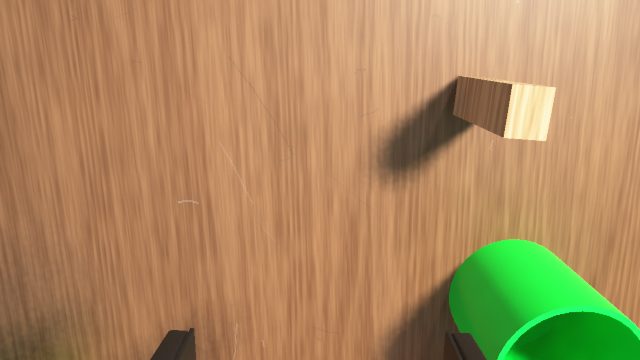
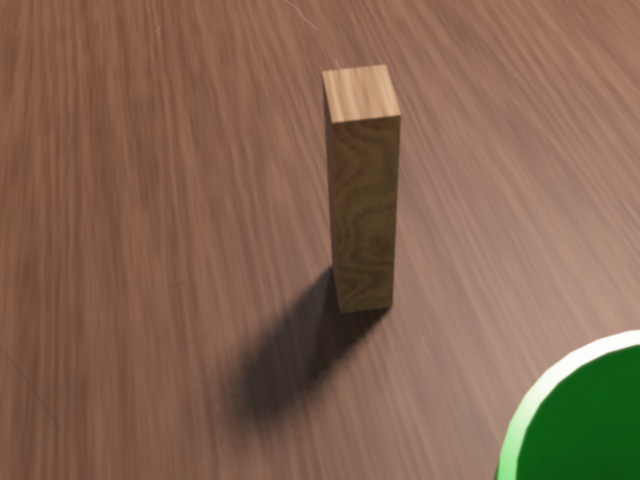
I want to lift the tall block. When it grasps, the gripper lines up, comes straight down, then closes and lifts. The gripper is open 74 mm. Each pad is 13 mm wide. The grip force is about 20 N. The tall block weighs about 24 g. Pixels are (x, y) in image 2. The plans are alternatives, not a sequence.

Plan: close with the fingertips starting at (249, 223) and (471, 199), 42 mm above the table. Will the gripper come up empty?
No

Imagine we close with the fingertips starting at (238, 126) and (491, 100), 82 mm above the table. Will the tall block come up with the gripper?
Yes

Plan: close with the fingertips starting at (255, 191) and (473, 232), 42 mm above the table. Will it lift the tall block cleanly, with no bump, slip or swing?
Yes.

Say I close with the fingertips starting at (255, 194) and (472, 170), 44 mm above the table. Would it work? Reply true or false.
true

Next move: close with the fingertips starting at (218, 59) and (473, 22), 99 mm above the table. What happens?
The fingers miss it, and close on air.

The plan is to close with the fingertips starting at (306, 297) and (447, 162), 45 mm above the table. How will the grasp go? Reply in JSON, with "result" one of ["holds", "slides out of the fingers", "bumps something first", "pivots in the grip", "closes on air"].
{"result": "slides out of the fingers"}

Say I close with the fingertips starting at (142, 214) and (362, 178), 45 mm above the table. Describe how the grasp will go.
A finger hits the tall block on the way in.

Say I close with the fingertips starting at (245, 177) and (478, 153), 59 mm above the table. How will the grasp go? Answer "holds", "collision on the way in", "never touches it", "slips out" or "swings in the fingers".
holds

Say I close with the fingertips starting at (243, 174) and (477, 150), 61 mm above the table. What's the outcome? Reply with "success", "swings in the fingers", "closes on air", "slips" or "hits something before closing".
success
